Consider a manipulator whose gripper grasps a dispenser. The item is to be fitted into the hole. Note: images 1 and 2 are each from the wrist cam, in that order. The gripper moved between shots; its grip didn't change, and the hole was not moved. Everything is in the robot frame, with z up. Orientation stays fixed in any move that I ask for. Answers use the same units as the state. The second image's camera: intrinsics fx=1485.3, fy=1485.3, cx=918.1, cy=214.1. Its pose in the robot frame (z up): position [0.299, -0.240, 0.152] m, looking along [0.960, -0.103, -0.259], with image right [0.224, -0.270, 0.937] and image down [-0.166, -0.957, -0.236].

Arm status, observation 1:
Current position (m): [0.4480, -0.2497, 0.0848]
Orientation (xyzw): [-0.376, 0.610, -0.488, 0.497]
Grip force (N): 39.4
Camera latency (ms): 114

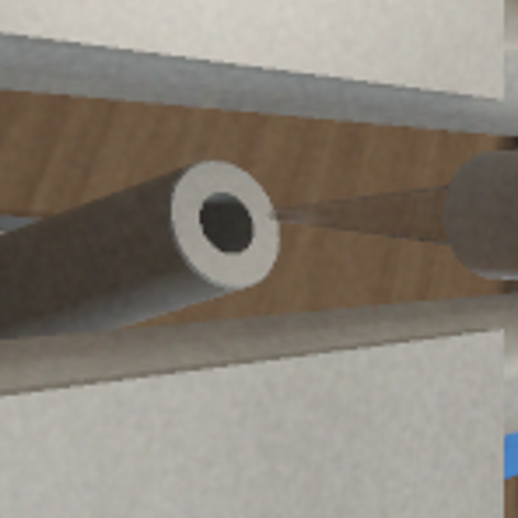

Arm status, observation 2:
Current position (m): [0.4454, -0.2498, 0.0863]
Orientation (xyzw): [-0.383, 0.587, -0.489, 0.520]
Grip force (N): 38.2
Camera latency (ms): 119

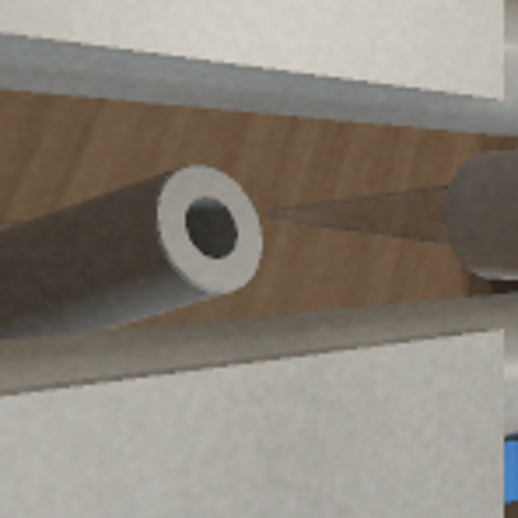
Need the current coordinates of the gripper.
[0.4454, -0.2498, 0.0863]
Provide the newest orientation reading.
[-0.383, 0.587, -0.489, 0.520]
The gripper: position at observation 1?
[0.4480, -0.2497, 0.0848]
